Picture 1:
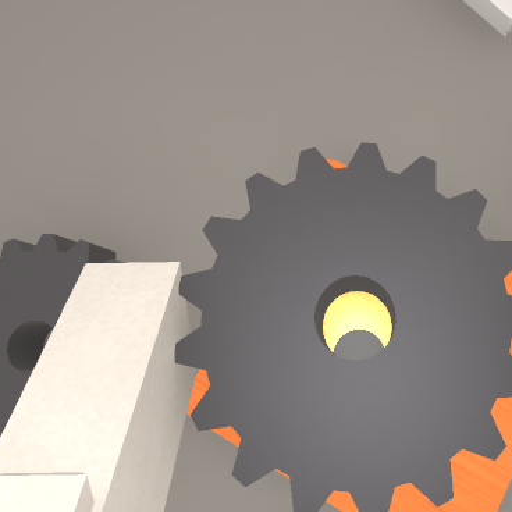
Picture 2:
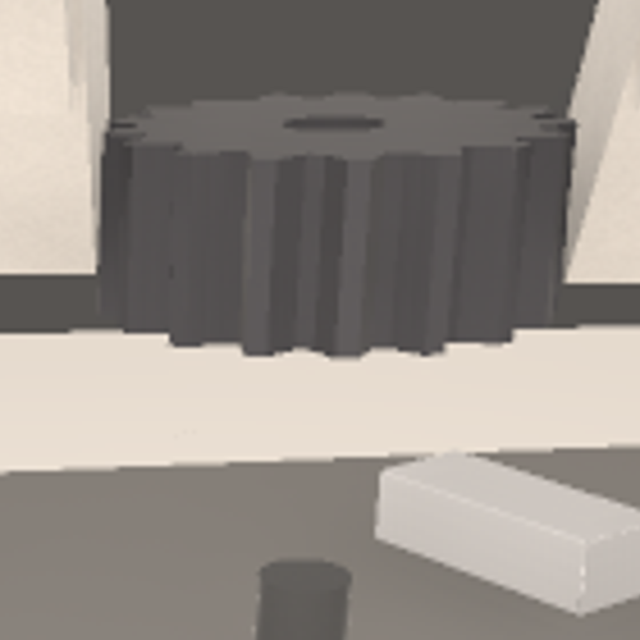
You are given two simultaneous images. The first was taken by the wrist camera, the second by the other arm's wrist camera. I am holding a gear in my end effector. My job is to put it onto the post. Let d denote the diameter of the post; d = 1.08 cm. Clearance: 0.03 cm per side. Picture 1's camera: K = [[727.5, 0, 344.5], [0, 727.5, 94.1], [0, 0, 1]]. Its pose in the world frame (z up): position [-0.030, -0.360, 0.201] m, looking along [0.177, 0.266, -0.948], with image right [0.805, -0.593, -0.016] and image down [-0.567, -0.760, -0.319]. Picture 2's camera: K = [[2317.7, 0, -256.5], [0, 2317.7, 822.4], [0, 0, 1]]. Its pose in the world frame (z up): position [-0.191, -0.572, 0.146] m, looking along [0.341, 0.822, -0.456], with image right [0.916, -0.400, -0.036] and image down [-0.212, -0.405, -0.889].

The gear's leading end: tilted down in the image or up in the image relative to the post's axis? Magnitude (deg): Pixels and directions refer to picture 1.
Down, 3 deg
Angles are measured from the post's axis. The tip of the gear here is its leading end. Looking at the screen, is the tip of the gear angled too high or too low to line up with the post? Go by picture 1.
Too low
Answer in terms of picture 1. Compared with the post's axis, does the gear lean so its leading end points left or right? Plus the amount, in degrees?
Right, 1 deg
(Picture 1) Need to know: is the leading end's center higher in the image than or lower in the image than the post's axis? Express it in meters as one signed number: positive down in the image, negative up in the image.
-0.0054
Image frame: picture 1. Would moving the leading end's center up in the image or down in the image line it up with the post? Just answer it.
Down
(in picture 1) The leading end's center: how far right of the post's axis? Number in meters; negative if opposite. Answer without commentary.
-0.0004
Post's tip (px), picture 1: (359, 357)
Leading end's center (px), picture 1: (357, 326)
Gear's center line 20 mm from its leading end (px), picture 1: (355, 317)
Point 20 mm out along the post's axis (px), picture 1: (359, 359)
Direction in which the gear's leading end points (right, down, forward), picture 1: [0.03, 0.36, 0.93]
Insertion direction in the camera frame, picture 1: [0.02, 0.32, 0.95]
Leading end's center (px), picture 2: (322, 307)
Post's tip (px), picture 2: (305, 575)
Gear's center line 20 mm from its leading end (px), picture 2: (333, 125)
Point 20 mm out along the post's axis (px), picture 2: (318, 409)
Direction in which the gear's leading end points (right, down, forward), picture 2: [0.04, 0.91, 0.41]
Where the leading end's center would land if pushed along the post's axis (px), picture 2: (302, 558)
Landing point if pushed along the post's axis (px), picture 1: (357, 328)
